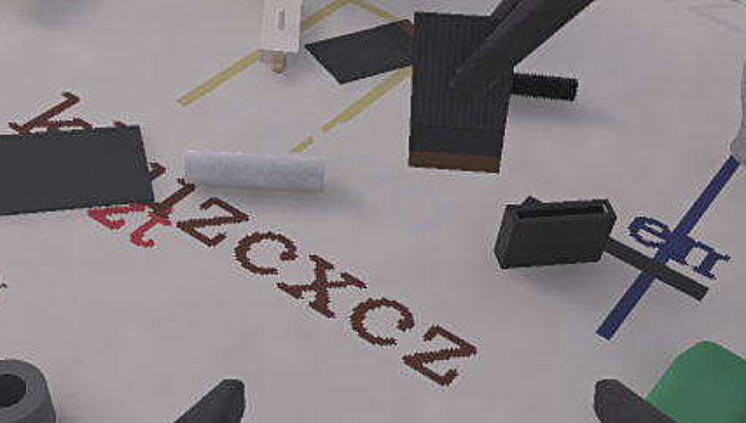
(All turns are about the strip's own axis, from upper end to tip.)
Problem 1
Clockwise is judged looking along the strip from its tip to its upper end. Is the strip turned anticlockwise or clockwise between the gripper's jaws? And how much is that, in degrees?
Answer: 1.7 degrees anticlockwise

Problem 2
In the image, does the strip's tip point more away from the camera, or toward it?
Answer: away
